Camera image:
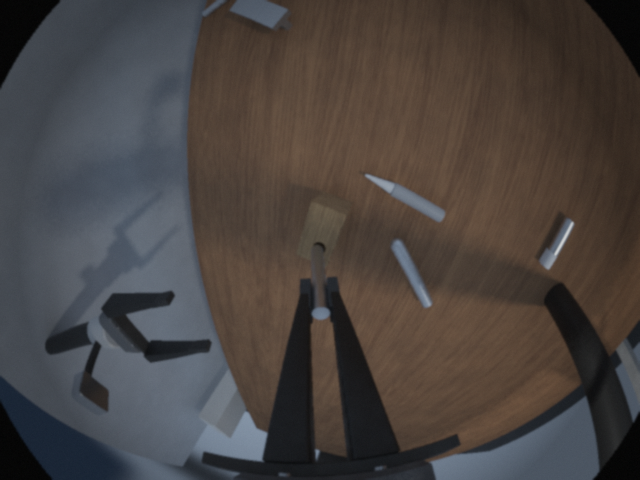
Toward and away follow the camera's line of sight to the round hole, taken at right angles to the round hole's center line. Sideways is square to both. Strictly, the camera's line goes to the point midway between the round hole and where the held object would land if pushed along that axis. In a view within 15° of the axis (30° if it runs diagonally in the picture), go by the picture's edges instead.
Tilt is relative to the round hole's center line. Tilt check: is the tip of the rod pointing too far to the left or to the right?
left
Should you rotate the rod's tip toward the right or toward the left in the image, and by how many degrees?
Toward the right, 16.3°
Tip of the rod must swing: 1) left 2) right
2
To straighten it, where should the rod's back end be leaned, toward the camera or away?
It should be leaned away from the camera.
